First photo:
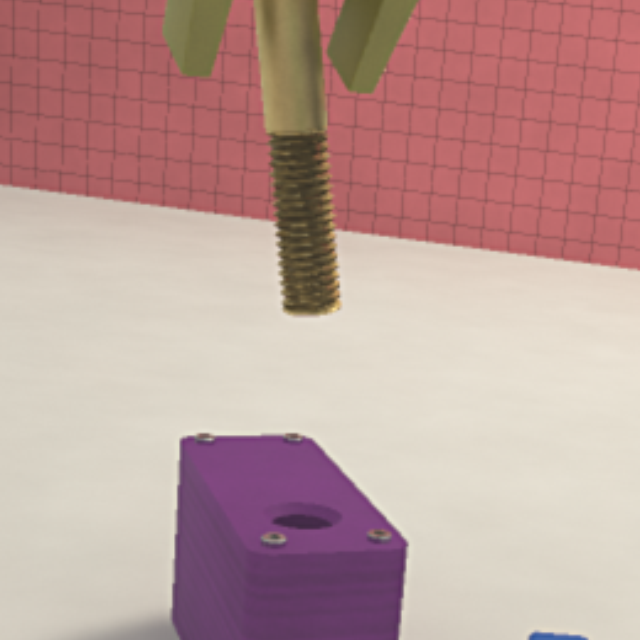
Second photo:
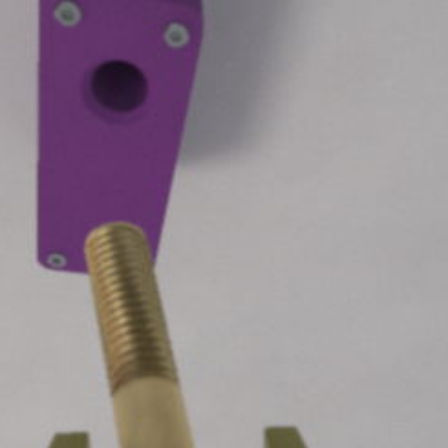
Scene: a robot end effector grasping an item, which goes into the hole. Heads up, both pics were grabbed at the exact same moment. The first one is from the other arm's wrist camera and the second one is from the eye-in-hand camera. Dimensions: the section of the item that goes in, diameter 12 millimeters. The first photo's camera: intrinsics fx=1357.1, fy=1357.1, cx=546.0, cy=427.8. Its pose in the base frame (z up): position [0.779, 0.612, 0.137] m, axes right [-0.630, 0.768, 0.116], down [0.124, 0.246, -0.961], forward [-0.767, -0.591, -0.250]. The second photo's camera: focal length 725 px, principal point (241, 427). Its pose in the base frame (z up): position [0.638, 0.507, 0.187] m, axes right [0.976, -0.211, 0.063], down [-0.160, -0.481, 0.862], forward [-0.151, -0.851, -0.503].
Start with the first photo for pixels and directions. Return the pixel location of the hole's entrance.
(302, 515)

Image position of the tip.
(312, 309)

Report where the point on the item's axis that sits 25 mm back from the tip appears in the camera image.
(301, 182)

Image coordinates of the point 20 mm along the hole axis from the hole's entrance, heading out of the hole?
(309, 420)

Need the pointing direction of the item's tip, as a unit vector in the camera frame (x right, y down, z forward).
[0.02, 0.94, 0.34]

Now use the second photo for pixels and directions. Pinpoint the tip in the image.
(116, 244)

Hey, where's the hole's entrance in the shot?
(119, 92)

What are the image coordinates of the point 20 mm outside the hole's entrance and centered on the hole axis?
(117, 155)

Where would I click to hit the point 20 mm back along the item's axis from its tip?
(132, 326)

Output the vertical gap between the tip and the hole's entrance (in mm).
42 mm

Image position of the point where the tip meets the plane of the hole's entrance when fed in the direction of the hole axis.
(120, 101)

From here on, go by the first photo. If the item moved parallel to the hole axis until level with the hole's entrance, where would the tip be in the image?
(297, 512)

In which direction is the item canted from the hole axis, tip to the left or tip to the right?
right

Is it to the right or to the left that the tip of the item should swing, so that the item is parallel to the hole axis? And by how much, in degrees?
left, 9°

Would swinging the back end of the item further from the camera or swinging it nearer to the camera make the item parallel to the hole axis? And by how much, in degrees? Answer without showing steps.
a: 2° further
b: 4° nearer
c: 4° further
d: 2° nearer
c

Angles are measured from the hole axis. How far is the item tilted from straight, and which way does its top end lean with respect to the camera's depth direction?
4 degrees, top end toward the camera

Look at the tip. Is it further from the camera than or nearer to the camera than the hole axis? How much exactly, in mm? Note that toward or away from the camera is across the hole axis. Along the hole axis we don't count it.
further, 2 mm

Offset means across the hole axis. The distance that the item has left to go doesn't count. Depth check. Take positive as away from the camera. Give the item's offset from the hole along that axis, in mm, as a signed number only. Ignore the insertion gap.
+2
